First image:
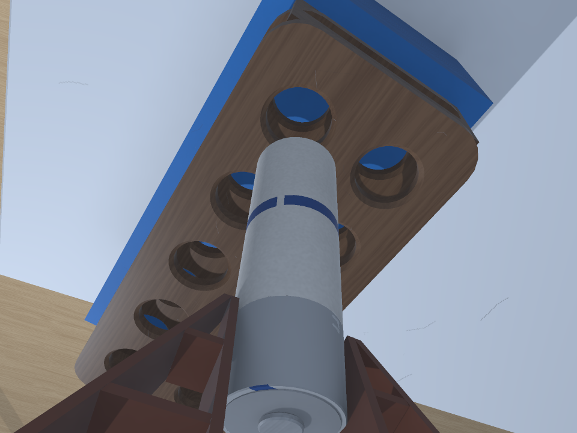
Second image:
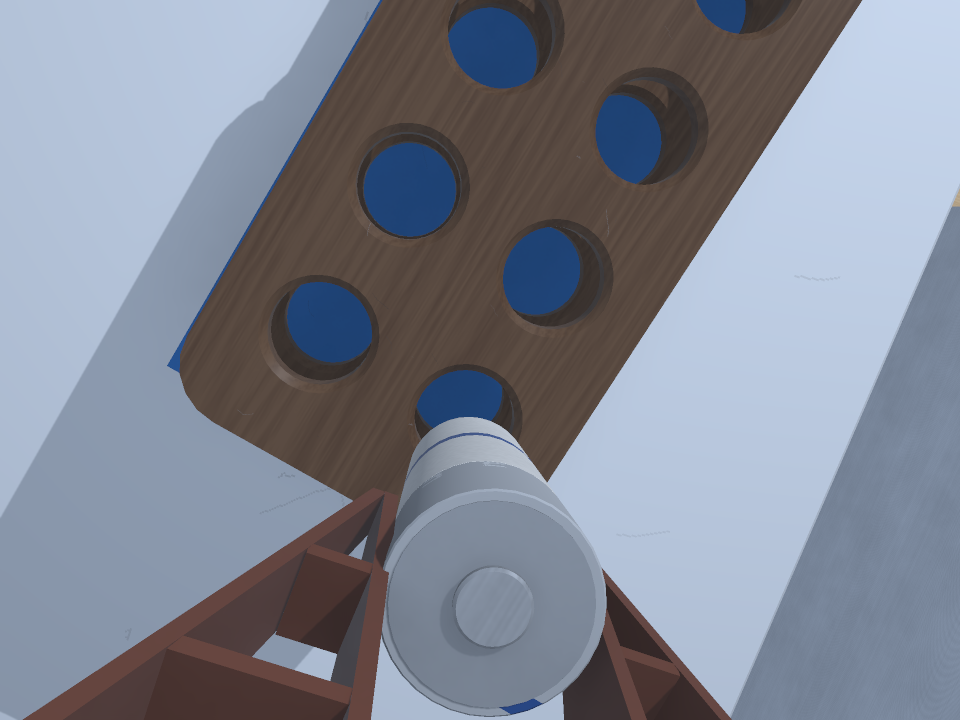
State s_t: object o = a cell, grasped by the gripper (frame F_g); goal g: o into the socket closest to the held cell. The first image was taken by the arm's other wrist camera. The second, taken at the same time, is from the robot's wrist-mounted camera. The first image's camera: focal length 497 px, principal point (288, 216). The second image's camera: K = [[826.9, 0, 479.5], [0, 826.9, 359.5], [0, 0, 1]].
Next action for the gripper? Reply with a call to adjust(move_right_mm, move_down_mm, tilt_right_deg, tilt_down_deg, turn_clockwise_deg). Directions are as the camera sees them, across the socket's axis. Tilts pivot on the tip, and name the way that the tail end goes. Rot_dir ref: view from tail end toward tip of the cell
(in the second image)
adjust(1.5, -0.5, 2, 9, 0)
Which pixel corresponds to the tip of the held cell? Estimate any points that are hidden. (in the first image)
(296, 170)
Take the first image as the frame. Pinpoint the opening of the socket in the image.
(298, 121)
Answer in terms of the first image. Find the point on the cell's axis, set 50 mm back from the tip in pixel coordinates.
(287, 321)
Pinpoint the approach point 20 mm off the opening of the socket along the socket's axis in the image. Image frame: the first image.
(294, 146)
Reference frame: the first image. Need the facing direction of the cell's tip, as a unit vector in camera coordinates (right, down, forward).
[0.05, -0.64, 0.76]
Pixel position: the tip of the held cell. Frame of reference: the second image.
(468, 476)
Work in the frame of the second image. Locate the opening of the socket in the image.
(465, 421)
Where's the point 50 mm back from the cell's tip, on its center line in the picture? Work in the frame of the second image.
(482, 548)
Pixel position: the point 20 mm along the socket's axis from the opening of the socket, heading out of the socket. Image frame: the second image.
(470, 446)
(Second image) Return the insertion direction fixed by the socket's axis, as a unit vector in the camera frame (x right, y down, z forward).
[-0.07, -0.17, 0.98]
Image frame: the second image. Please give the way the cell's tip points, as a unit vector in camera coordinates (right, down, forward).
[-0.05, -0.03, 1.00]
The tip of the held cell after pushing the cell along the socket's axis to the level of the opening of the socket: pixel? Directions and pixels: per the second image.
(457, 423)
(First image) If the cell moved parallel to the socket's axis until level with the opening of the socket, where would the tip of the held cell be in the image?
(303, 120)
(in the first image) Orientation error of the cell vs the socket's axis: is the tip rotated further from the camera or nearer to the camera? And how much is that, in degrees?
Nearer, 8°
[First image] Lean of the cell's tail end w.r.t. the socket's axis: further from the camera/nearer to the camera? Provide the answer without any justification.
Further
